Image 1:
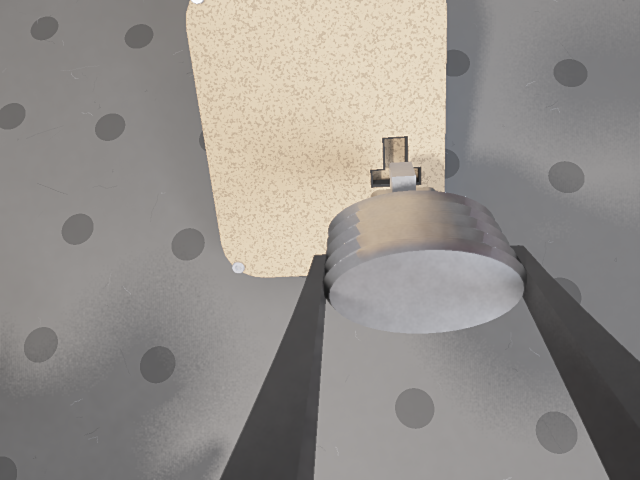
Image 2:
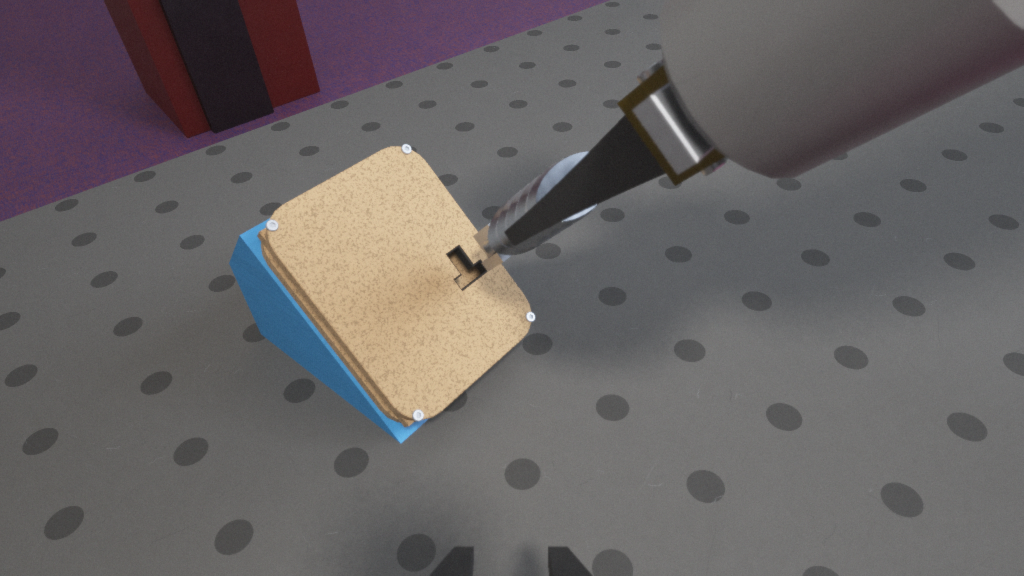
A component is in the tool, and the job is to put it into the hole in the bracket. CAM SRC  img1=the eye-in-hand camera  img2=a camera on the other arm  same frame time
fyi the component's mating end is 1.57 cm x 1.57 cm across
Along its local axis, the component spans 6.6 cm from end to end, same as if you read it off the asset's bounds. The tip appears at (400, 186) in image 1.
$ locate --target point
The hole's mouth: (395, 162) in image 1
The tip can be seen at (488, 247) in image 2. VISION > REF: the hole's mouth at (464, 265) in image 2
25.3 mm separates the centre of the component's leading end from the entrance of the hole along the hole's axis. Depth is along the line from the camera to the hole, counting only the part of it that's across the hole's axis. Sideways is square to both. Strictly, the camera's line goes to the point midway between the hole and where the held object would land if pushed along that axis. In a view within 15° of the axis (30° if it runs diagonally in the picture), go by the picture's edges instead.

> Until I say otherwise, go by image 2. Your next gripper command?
It's lined up and straight, so guide it straight in.
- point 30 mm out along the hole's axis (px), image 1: (402, 190)
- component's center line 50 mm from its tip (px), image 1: (417, 258)
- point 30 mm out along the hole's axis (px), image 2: (494, 243)
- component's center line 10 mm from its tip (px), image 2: (499, 239)
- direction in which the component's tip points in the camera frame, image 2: [-0.47, 0.26, 0.84]
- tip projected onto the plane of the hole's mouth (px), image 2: (464, 265)
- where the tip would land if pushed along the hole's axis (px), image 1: (395, 162)
